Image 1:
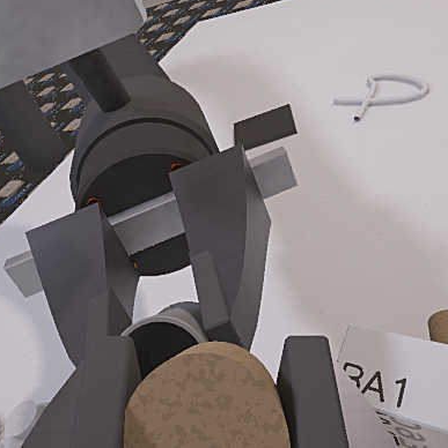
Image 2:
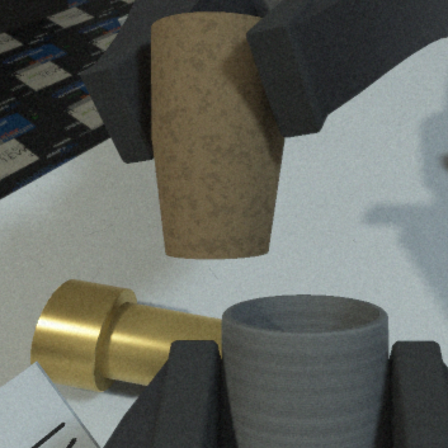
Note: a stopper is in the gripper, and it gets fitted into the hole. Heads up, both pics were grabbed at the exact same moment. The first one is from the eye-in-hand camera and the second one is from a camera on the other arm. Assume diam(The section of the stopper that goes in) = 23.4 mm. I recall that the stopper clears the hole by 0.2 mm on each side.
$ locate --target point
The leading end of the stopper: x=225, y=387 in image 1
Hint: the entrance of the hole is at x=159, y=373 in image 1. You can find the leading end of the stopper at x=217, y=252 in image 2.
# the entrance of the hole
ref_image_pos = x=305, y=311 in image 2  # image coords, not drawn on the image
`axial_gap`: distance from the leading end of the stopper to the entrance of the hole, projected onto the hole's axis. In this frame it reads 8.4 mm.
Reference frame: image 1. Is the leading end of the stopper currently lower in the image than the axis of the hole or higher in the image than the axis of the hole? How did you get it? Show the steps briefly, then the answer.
Tip at x=225, y=387, hole at x=159, y=373
Gap along the axis ≈ 8.4 mm
Pushed straight in, it lands at x=228, y=379
Its miss has a component of 4.2 px toward the bottom of the picture
Scale that way ≈ 4.59 px/mm
Offset = 4.2 / 4.59 = 0.9 mm
Answer: Lower
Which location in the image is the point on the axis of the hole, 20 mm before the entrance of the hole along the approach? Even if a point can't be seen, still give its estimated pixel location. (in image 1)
x=137, y=392
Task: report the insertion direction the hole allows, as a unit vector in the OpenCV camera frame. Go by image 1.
[0.11, 0.28, 0.95]
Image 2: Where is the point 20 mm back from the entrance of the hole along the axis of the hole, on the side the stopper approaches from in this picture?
x=305, y=186
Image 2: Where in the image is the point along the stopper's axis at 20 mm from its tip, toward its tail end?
x=219, y=139
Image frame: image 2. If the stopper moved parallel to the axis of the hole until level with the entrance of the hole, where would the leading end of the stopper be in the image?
x=216, y=301
